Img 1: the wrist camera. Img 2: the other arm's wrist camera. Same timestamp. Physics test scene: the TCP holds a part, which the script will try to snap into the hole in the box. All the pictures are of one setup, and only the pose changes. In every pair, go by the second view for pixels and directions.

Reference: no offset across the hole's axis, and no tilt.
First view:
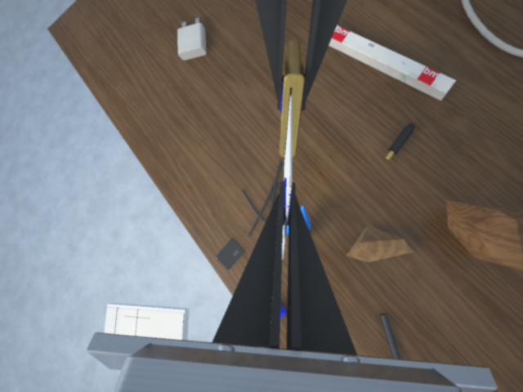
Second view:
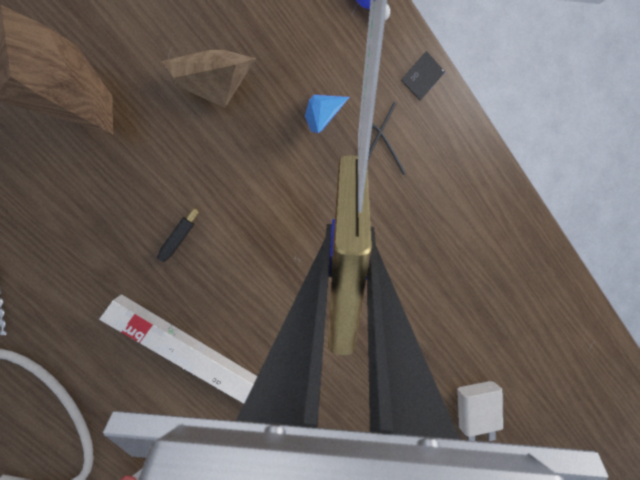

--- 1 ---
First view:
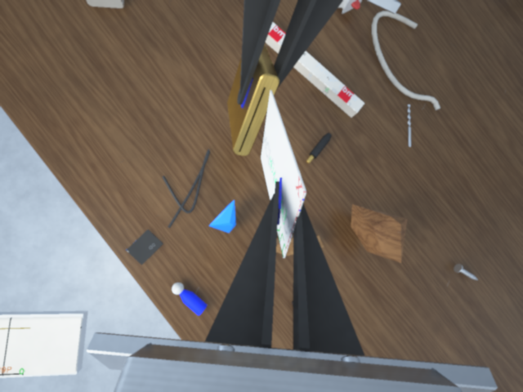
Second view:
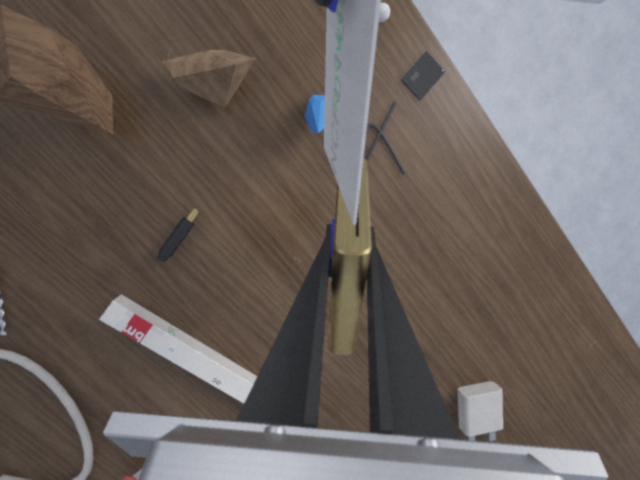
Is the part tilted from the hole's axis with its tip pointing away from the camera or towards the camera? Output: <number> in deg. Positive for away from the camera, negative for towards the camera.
0.1

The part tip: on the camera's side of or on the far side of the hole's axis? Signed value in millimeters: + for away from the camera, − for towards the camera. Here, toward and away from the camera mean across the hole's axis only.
-4.1

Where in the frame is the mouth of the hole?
(356, 192)

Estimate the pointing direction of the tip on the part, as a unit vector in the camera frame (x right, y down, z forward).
[-0.01, 0.73, 0.69]

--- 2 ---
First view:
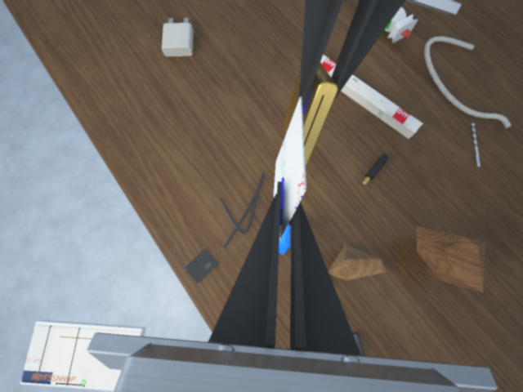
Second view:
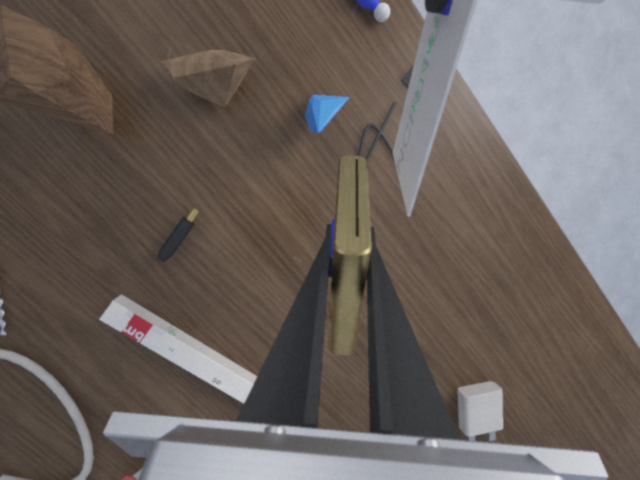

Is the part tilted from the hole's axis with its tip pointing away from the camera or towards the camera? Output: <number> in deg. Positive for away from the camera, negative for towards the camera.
-6.8

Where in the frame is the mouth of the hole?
(356, 192)

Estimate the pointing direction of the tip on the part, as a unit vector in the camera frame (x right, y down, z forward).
[-0.10, 0.79, 0.61]

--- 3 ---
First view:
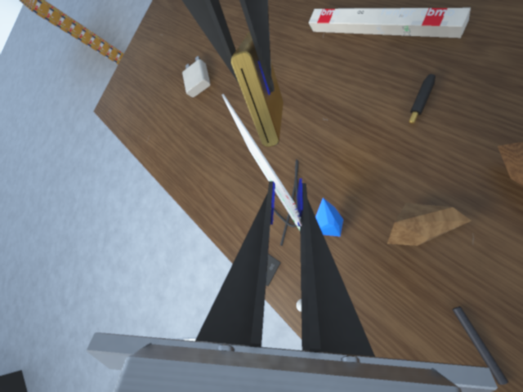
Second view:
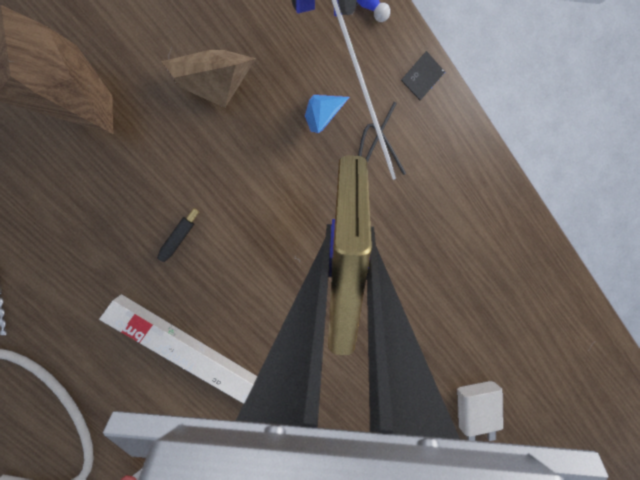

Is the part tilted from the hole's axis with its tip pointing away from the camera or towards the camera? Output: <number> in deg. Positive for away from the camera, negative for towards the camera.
-20.6

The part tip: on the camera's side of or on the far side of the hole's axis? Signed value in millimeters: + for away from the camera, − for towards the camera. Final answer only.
4.4

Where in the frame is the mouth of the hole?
(356, 192)

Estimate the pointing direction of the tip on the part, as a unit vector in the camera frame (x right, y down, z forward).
[0.38, 0.88, 0.29]

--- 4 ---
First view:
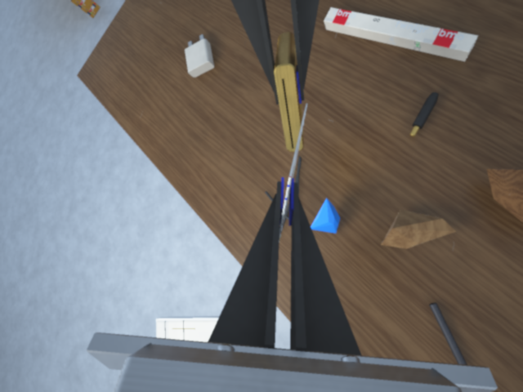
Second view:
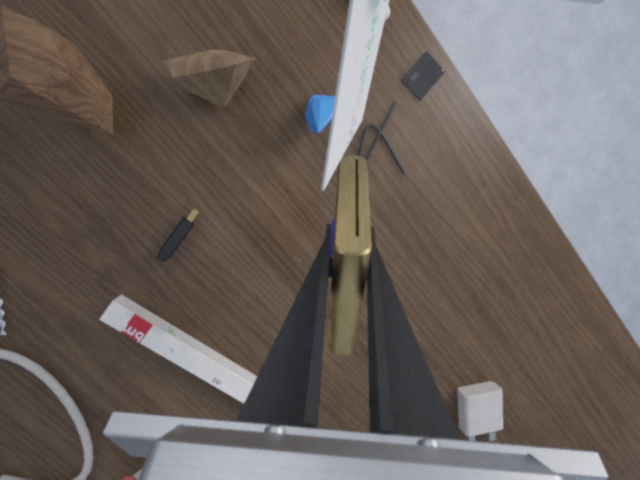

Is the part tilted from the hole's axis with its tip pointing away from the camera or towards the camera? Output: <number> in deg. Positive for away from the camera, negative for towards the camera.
7.1

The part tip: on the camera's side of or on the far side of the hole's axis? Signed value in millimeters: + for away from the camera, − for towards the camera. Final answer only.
13.4

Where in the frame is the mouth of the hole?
(356, 192)

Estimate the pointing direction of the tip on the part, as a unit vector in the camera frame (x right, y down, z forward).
[-0.11, 0.62, 0.77]
